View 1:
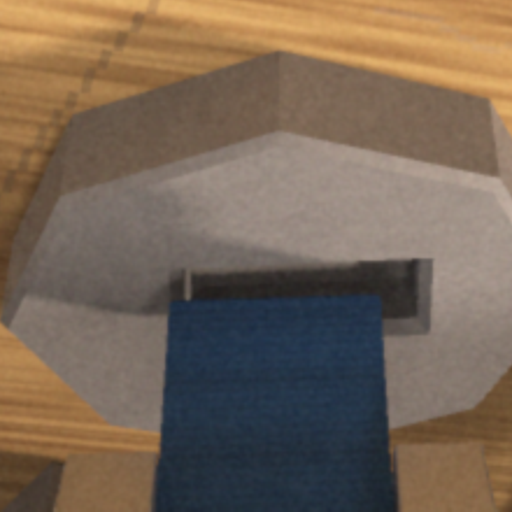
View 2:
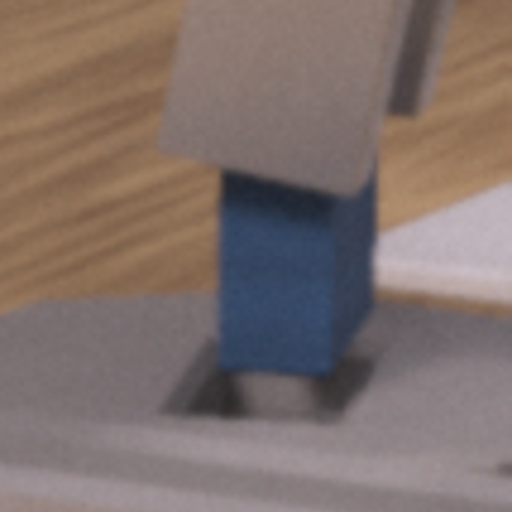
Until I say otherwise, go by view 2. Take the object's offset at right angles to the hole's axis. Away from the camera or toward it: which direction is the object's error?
Away from the camera.
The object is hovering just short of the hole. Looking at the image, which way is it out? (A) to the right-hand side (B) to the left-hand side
A
